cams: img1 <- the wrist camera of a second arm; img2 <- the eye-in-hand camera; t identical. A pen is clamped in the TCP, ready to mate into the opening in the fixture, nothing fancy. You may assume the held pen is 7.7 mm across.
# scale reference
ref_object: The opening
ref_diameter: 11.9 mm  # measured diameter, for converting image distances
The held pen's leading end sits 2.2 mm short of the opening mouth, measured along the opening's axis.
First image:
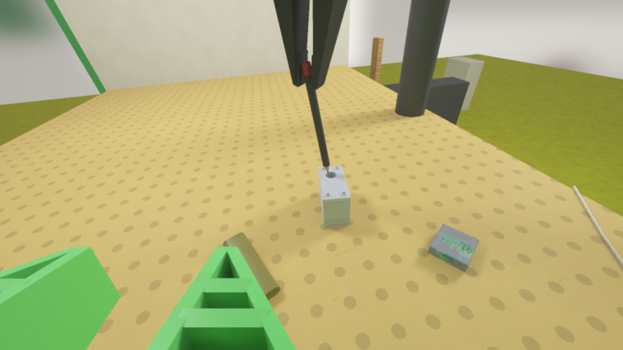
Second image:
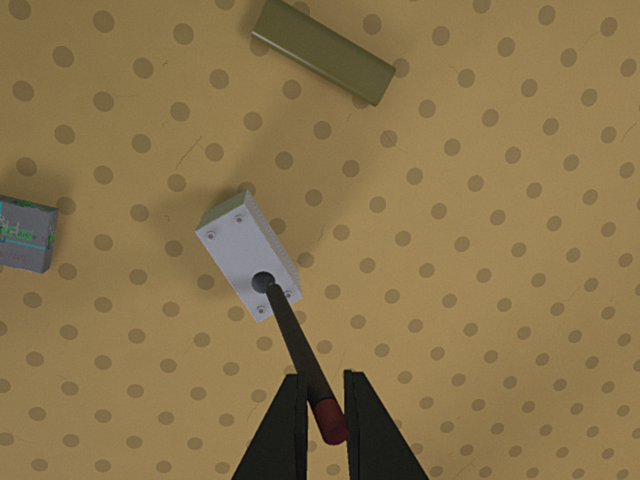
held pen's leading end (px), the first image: (328, 172)
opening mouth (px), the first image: (331, 174)
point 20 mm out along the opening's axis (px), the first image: (330, 159)
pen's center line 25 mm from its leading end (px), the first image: (323, 152)
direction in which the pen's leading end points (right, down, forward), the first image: [0.20, 0.82, 0.54]
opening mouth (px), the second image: (263, 282)
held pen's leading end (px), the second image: (270, 283)
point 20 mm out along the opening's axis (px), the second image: (262, 299)
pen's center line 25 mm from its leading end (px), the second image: (279, 304)
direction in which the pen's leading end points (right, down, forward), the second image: [-0.27, -0.25, 0.93]
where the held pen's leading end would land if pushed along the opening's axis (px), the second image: (270, 282)
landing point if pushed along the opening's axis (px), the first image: (328, 174)
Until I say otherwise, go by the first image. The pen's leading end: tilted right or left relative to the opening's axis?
right
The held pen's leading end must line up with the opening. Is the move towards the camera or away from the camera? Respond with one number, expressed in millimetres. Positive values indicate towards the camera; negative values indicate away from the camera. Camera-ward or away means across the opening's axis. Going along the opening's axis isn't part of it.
1.3
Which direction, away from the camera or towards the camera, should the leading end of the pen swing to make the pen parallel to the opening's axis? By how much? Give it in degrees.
2° away
